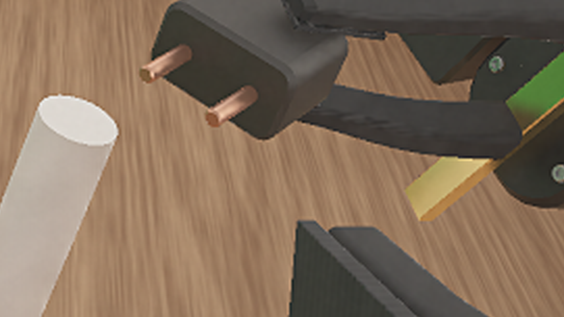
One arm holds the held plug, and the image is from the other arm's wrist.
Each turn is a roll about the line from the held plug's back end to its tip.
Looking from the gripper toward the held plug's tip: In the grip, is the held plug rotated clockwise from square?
yes
